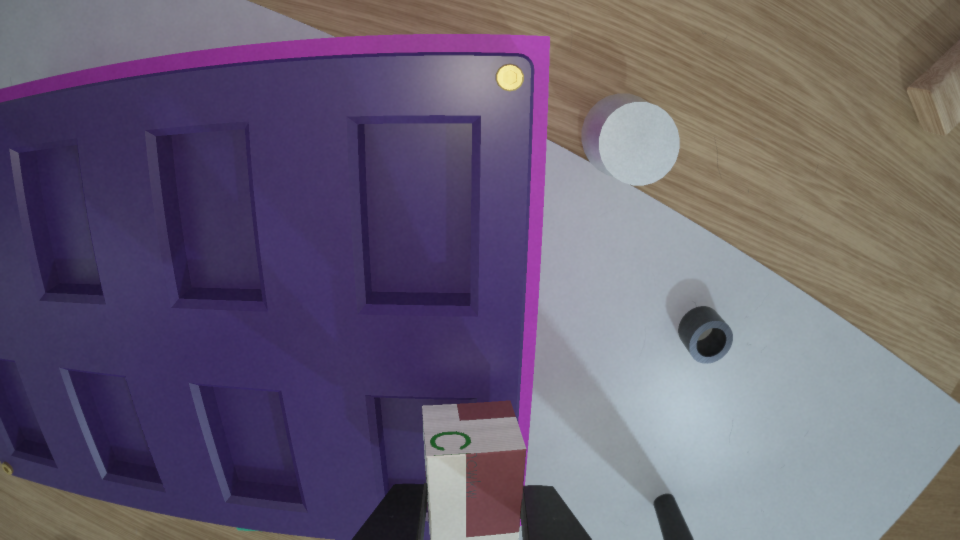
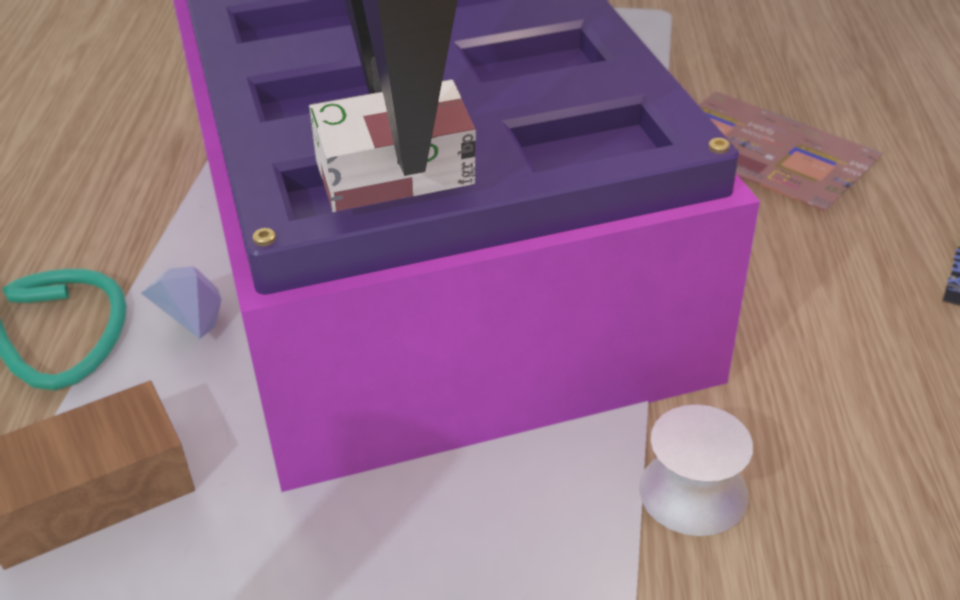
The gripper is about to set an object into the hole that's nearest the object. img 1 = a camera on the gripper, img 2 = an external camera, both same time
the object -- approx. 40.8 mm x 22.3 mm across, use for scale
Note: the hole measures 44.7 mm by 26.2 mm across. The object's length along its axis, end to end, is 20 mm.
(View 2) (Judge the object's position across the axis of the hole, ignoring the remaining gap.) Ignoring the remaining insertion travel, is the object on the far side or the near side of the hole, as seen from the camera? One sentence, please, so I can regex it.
It is on the near side.
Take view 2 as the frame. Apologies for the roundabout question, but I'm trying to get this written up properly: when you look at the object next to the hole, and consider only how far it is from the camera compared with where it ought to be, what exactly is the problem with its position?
It's too close to the camera
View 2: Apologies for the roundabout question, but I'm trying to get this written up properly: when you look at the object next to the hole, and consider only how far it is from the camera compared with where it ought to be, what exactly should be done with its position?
Move it farther from the camera
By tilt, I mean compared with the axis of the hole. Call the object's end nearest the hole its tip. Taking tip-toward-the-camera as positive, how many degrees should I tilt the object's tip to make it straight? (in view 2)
8 degrees
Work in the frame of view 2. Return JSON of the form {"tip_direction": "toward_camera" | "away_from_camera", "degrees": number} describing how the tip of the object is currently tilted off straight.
{"tip_direction": "away_from_camera", "degrees": 8}
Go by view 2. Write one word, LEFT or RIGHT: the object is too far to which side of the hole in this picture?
RIGHT
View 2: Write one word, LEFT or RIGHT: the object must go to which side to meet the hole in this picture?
LEFT
